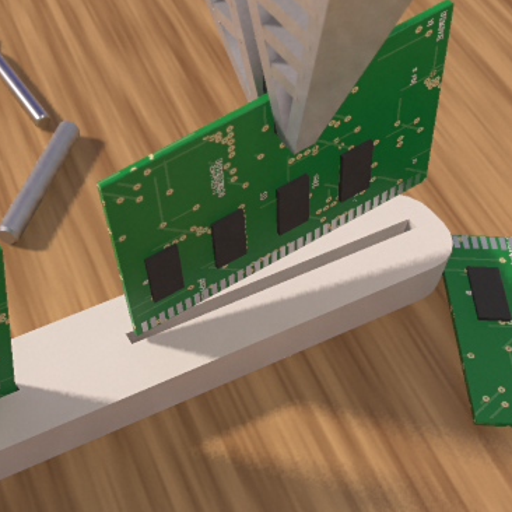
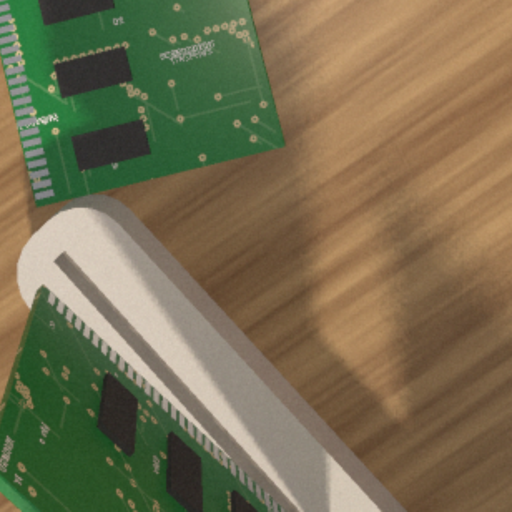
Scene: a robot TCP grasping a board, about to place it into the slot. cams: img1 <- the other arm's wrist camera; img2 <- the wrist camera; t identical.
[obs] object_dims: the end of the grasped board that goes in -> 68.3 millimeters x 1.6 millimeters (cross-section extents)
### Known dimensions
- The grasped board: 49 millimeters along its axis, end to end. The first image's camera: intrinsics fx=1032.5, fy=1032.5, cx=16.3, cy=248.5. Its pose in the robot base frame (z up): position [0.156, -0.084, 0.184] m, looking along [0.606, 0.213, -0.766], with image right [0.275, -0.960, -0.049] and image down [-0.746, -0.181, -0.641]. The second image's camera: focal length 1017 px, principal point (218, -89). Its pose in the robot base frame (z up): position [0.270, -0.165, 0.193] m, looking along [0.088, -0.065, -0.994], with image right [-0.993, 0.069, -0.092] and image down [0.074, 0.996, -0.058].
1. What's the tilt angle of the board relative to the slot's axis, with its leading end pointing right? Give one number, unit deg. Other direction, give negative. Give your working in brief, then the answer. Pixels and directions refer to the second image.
Leading end at (186, 423)
20 mm back along its center line: (187, 501)
If it were straight, that would be at (169, 483)
The difference has a component of 21.7 px right
At about 6.79 px/mm, that's 21.7 / 6.79 = 3.2 mm
Its rear end leans asin(3.2 / 20) = 9° that way, so its leading end points left
=> -9
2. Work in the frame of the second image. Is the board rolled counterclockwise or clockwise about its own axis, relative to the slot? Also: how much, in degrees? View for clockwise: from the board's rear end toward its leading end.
counterclockwise, 1°
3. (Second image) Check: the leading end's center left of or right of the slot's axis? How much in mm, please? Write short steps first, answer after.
Leading end at (186, 423), slot at (192, 404)
Gap along the axis ≈ 7.7 mm
Pushed straight in, it lands at (191, 404)
Its miss has a component of 0.8 px left
Scale that way ≈ 5.73 px/mm
Offset = 0.8 / 5.73 = 0.1 mm
=> left, 0.1 mm
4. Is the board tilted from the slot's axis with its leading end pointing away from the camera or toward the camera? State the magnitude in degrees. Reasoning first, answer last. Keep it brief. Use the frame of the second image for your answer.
Leading end at (186, 423)
20 mm back along its center line: (187, 501)
If it were straight, that would be at (169, 483)
The difference has a component of 12.6 px away from the camera
At about 6.85 px/mm, that's 12.6 / 6.85 = 1.8 mm
Its rear end leans asin(1.8 / 20) = 5° that way, so its leading end points toward the camera
=> toward, 5°
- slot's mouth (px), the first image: (275, 278)
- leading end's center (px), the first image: (281, 255)
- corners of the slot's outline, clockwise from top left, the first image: (126, 333), (407, 219), (416, 227), (132, 343)
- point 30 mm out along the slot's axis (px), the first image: (298, 179)
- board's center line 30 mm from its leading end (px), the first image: (279, 161)
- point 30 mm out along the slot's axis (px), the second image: (168, 491)
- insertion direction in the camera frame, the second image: [0.09, 0.06, 0.99]
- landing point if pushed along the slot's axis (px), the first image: (276, 278)
